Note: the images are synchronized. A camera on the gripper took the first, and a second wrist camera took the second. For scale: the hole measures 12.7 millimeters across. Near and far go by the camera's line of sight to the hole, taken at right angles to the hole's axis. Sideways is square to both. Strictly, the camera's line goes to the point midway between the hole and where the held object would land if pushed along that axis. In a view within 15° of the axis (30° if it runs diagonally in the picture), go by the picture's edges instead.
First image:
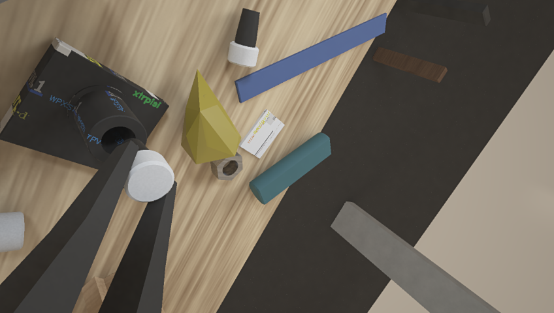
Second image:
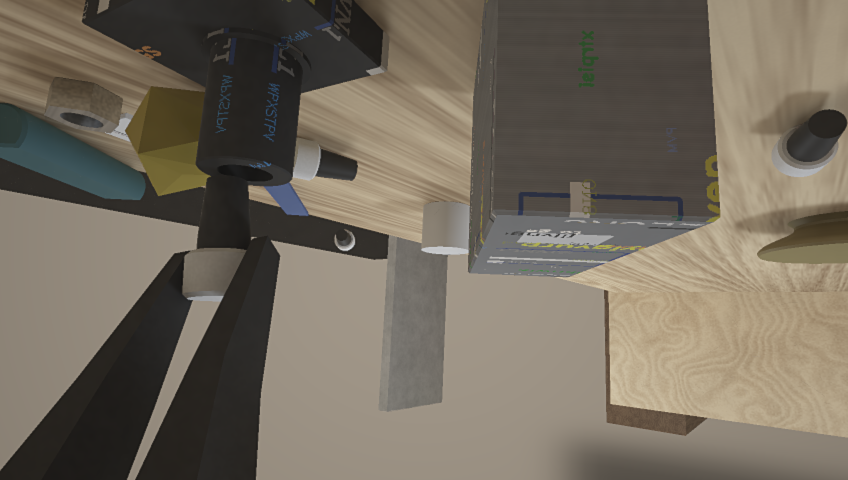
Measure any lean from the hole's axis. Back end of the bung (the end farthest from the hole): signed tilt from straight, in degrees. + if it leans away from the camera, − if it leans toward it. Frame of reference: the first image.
-4.6°
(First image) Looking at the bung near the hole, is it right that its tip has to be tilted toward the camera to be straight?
Yes
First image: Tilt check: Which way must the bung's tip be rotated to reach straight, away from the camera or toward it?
The tip must be rotated 4.6° toward the camera.
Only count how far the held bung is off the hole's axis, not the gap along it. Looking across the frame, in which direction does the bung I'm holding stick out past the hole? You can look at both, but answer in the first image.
To the right.
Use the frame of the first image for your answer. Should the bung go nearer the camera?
Yes
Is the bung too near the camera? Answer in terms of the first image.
No
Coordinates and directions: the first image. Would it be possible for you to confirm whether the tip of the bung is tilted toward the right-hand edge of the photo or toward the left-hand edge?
It is tilted toward the right-hand edge.
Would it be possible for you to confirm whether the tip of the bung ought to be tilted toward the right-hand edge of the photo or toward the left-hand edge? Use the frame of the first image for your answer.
It ought to be tilted toward the left-hand edge.
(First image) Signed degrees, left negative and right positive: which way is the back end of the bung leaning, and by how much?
-2.1°
